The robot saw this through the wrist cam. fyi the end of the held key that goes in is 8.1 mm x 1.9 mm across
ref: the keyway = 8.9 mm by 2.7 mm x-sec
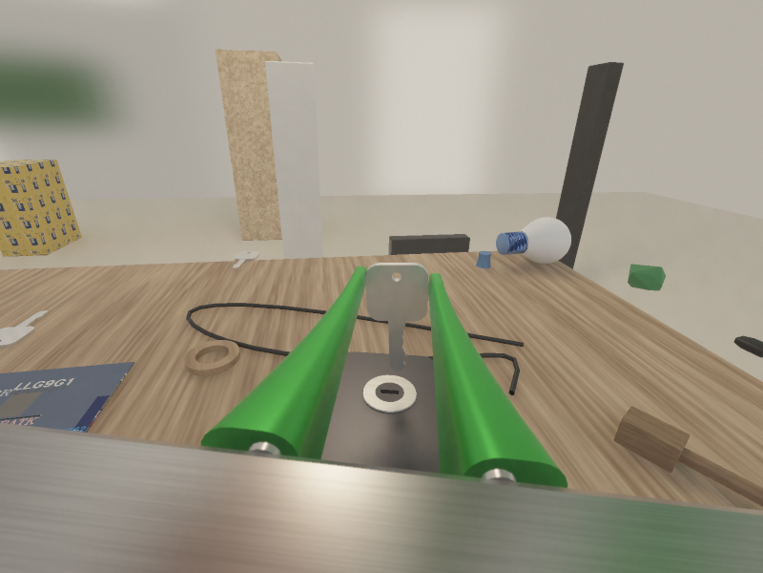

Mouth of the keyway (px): (389, 391)
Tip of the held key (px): (398, 370)
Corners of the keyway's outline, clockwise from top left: (380, 389), (398, 390), (398, 394), (380, 393)
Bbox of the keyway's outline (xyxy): [380, 389, 398, 394]
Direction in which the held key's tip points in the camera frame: [0.03, 0.91, 0.41]
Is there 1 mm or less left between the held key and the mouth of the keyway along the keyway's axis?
No
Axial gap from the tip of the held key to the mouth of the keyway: 13.3 mm
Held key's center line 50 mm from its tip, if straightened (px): (402, 271)
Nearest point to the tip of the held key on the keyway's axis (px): (390, 369)
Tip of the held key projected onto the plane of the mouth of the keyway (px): (397, 392)
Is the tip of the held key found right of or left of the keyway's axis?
Right
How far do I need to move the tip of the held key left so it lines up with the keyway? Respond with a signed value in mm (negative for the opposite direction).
+3.8
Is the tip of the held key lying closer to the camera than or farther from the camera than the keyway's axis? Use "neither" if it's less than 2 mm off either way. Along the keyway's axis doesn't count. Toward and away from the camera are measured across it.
neither
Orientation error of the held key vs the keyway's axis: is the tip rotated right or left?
Right
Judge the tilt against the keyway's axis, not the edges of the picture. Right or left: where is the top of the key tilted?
left
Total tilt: 3°
